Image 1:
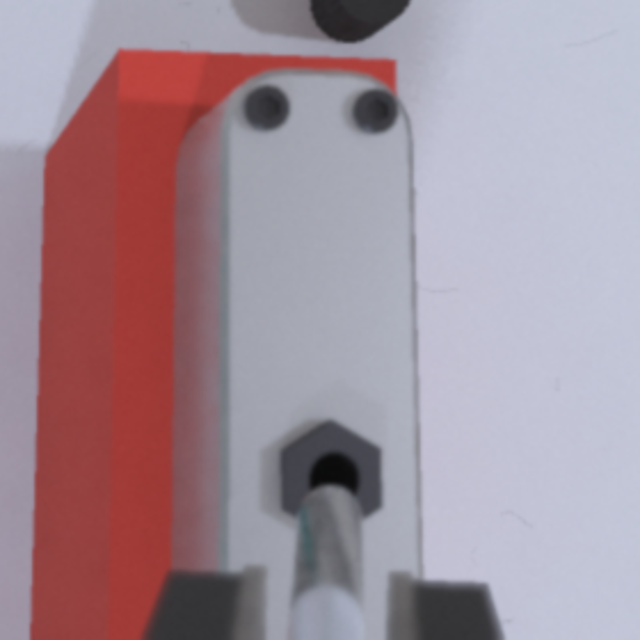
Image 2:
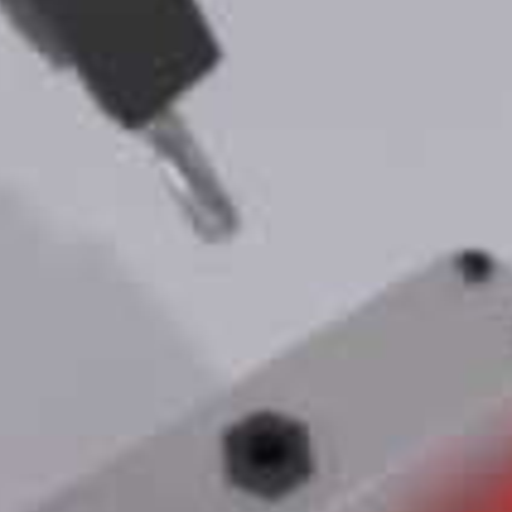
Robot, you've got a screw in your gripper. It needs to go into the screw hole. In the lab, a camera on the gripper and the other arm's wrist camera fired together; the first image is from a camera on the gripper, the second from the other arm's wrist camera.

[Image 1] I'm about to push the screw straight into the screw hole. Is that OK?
Not yet. Tilt the screw's rear end 15° right and 16° up in the image, pivoting on its tip. Move the screw 11 mm right and 1 mm up in the image. Then guide it straight in.
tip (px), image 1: (330, 517)
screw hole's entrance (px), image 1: (334, 479)
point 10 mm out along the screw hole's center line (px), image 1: (357, 484)
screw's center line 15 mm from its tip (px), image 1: (327, 584)
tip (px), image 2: (219, 226)
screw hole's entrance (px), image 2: (268, 449)
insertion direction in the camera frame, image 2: [-0.08, 0.53, 0.85]
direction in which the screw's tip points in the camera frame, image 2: [0.30, 0.53, 0.79]
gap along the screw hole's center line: 40 mm
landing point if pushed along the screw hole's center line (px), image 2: (214, 396)
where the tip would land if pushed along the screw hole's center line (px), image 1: (241, 489)
